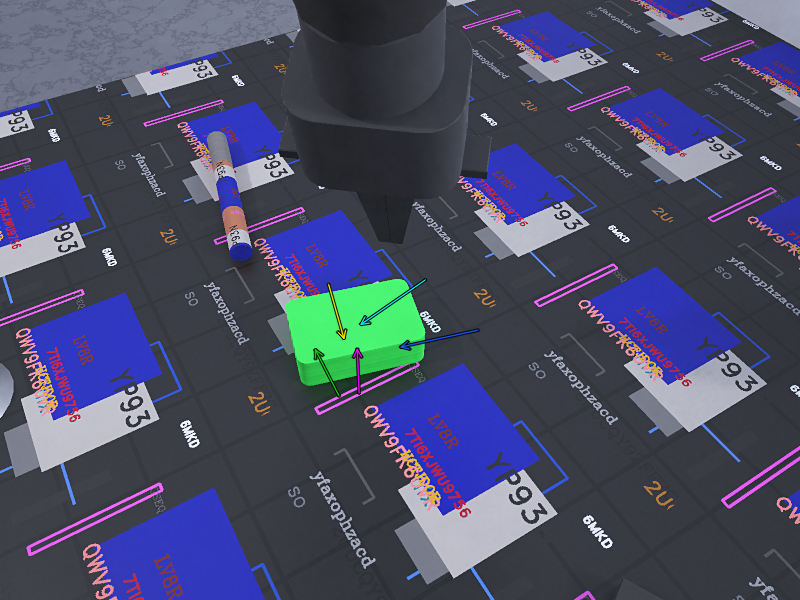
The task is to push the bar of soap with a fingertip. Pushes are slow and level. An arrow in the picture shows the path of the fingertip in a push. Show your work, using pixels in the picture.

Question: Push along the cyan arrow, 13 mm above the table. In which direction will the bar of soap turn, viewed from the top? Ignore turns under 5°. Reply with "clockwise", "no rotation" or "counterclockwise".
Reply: Center of mass: (355, 330)
Path: (425, 279) to (360, 324)
Looking along the push, its line passes 1 mm right of the center of mass.
That leaves almost no lever to turn it.
Answer: no rotation
